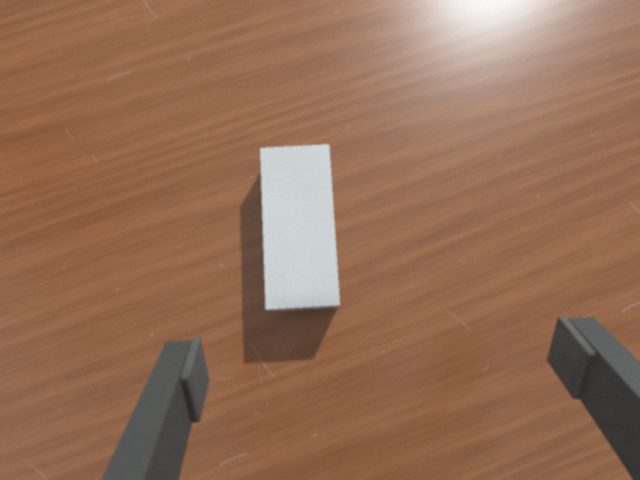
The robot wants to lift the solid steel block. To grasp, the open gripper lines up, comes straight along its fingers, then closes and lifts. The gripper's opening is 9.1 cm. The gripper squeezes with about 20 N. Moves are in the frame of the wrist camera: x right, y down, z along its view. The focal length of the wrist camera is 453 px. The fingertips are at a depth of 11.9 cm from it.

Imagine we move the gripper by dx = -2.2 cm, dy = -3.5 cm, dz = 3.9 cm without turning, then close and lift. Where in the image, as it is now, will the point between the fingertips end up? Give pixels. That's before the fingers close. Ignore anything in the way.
(300, 221)

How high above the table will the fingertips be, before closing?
1.2 cm

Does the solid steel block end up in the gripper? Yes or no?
Yes

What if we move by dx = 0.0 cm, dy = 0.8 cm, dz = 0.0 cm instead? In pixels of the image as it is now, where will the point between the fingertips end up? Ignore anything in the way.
(379, 378)

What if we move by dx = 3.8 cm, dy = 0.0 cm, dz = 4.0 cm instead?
(471, 321)

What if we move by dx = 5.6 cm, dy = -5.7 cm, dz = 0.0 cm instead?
(594, 132)

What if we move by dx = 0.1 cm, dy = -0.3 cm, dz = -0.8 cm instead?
(386, 344)

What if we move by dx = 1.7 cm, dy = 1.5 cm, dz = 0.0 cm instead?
(443, 405)

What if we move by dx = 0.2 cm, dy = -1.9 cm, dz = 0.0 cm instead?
(387, 276)

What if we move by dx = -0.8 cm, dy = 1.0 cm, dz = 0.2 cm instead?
(349, 385)
